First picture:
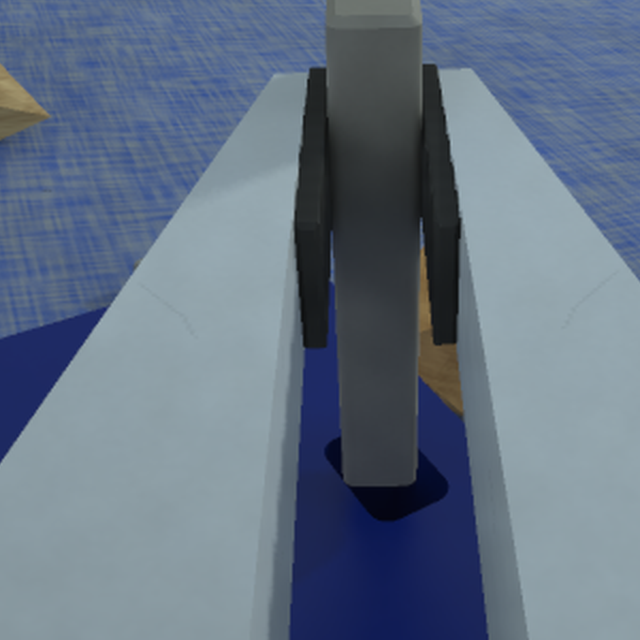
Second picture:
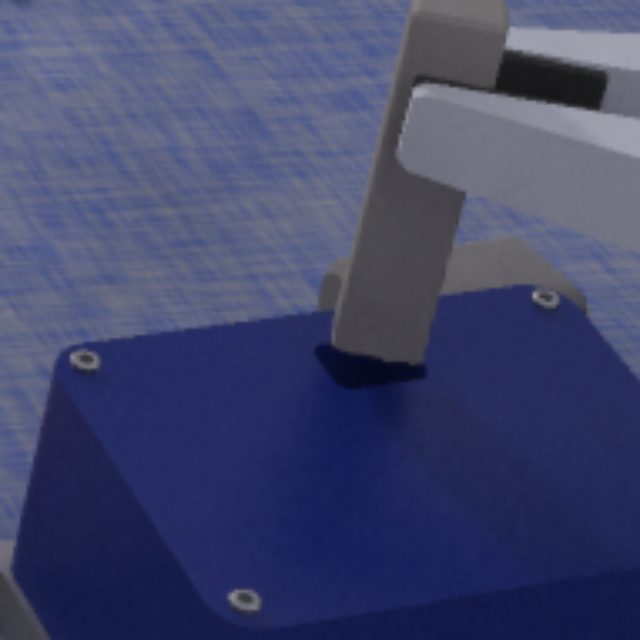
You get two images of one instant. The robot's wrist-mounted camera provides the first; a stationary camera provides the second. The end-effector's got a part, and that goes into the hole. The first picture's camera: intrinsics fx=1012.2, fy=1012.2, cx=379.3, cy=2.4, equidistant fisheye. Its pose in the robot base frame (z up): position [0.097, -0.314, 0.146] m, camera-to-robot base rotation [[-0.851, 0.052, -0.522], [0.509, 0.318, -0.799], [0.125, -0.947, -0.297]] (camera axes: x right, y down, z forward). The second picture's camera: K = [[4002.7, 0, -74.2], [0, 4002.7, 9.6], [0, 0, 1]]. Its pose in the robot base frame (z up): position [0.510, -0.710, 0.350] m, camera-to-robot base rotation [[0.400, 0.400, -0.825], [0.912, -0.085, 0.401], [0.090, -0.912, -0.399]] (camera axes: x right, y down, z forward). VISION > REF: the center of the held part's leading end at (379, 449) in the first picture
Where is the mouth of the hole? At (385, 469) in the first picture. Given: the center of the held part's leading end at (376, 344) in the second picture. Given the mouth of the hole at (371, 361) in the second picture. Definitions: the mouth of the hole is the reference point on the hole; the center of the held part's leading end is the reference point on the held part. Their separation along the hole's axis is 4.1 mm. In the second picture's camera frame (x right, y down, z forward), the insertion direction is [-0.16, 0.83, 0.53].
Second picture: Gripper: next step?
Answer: Roll the part 30 degrees counterclockwise, as seen from its tail end. Then slide it straight in.
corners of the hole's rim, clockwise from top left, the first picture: (316, 446), (389, 415), (457, 491), (380, 528)
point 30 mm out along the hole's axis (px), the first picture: (380, 300)
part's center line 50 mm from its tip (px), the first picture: (374, 117)
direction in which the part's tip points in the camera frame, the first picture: [0.01, 0.93, 0.37]
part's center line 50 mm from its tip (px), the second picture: (442, 83)
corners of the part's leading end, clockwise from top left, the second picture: (337, 323), (416, 338), (416, 365), (336, 350)
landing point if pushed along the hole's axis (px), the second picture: (371, 364)
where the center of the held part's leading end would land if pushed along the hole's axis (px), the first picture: (379, 469)
